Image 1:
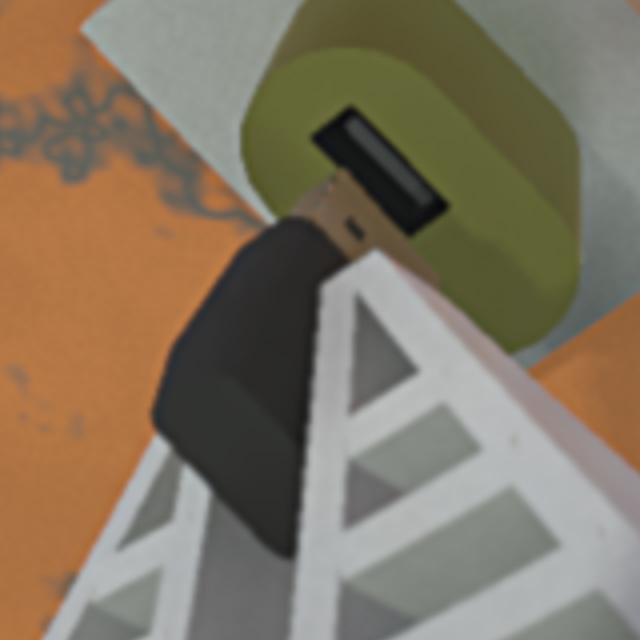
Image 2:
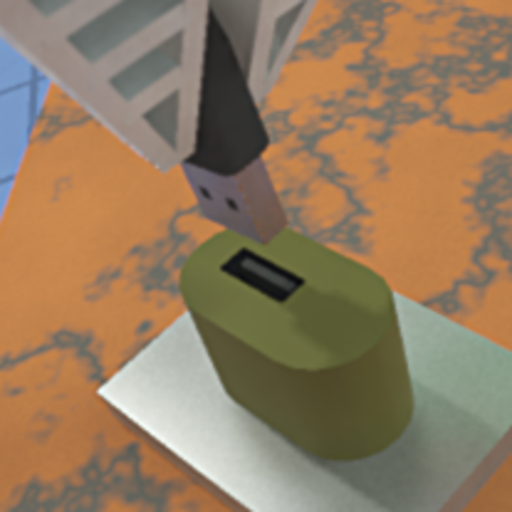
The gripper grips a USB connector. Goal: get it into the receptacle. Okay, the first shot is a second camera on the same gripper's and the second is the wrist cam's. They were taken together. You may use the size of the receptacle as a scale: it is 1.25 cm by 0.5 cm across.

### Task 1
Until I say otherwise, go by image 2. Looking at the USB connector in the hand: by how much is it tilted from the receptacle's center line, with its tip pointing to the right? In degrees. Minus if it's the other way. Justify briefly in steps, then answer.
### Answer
Tip at [246, 221]
10 mm back along its center line: [219, 160]
If it were straight, that would be at [225, 161]
The difference has a component of 5.4 px to the left
At about 8.35 px/mm, that's 5.4 / 8.35 = 0.6 mm
Its back end leans asin(0.6 / 10) = 3° that way, so its tip points to the right
=> 3
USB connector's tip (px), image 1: [371, 238]
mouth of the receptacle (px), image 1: [380, 172]
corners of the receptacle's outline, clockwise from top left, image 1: [307, 137], [351, 102], [454, 207], [408, 240]
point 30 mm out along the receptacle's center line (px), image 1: [322, 373]
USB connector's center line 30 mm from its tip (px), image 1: [265, 449]
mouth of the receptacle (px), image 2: [261, 274]
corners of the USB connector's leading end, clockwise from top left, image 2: [205, 219], [229, 198], [290, 224], [265, 247]
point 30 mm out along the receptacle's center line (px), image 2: [197, 93]
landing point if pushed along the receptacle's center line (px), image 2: [265, 276]
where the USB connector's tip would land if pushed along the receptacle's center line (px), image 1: [387, 180]
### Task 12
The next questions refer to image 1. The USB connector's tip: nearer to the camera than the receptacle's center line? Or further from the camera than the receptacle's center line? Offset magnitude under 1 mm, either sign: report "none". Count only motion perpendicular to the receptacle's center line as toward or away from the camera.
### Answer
none
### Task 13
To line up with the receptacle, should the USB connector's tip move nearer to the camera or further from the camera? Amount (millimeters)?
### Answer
nearer, 0.5 mm
